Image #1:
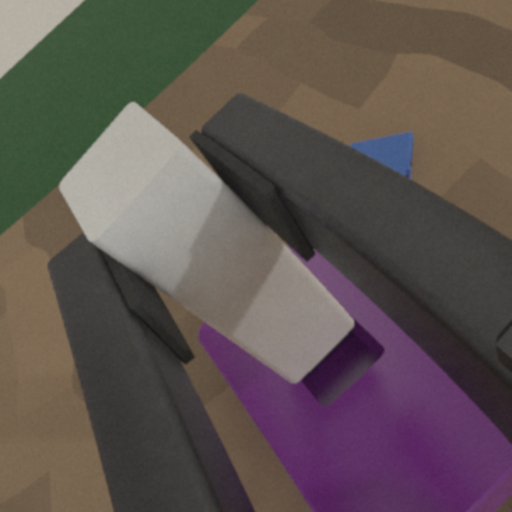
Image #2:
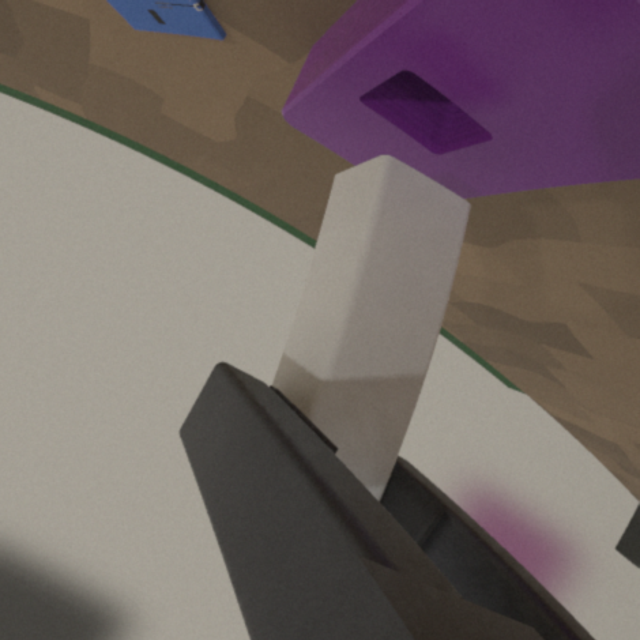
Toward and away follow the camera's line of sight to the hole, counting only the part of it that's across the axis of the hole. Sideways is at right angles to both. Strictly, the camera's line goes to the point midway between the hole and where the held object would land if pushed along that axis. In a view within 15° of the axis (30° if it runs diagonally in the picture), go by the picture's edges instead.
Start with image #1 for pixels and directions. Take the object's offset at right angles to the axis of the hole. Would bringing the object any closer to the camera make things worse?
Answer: No
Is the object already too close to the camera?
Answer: No
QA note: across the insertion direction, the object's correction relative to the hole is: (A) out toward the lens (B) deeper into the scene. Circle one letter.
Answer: A
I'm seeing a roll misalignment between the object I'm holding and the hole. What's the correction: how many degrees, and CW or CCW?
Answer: 3° CCW
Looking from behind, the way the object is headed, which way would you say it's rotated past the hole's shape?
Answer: Clockwise.
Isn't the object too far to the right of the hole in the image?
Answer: No
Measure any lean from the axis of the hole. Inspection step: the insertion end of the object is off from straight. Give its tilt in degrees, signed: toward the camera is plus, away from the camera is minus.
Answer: -5°
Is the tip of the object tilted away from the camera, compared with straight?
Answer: Yes
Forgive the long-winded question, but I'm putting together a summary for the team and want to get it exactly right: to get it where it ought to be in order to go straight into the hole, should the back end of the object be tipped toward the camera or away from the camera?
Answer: Away
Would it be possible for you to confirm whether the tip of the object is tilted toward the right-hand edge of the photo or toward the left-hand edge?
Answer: It is tilted toward the right-hand edge.
